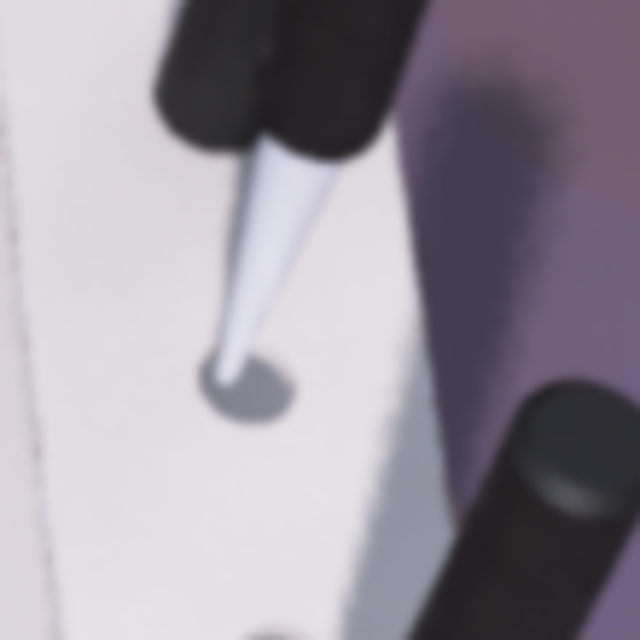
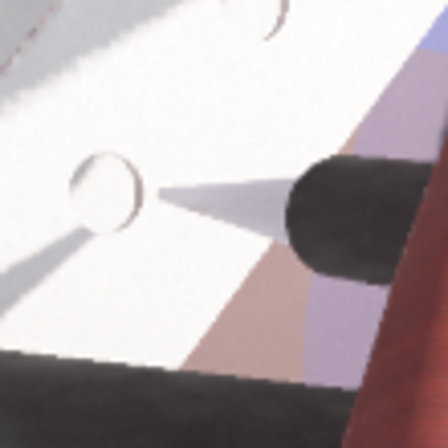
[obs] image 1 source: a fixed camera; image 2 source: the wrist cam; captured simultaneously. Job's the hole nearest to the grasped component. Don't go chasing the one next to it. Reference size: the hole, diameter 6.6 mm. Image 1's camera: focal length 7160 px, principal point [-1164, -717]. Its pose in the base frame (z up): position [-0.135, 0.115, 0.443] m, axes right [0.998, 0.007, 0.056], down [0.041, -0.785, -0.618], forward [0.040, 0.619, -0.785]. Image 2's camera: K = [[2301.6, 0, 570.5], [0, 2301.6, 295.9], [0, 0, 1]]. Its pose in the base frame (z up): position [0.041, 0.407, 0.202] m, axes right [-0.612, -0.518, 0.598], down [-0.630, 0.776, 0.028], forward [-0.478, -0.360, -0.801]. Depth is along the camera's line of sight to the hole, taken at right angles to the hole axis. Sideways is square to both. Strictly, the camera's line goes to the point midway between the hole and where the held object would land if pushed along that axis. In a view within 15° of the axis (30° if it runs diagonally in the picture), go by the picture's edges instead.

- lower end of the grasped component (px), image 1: [226, 375]
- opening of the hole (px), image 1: [246, 382]
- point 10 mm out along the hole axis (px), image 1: [278, 305]
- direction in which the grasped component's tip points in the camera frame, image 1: [-0.05, 0.67, 0.74]
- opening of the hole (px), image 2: [106, 192]
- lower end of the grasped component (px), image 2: [163, 194]
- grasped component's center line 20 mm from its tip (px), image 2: [277, 208]
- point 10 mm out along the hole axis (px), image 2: [163, 191]
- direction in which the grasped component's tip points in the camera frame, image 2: [-0.56, -0.09, 0.82]
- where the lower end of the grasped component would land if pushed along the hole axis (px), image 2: [141, 194]
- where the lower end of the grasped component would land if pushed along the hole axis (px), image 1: [213, 405]
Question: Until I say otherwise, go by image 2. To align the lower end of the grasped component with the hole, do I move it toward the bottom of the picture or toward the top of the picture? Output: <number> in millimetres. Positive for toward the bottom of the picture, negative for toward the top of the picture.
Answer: -0.2
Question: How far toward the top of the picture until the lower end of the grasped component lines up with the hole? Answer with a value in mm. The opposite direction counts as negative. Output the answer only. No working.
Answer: 0.2
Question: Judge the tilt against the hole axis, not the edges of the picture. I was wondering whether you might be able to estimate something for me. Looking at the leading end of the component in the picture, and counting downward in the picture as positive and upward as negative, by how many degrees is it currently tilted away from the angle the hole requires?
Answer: -3°
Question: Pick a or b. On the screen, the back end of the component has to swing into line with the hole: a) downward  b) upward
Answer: b
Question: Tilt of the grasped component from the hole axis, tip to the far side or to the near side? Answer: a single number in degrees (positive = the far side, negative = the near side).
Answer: 3
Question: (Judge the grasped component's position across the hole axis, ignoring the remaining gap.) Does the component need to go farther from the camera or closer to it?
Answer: Closer to the camera, by 3.0 mm.
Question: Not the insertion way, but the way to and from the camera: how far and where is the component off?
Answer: 3.0 mm too far from the camera
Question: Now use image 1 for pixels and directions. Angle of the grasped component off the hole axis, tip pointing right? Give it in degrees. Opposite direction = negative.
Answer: 2
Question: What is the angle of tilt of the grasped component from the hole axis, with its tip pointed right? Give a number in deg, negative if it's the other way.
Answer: 2
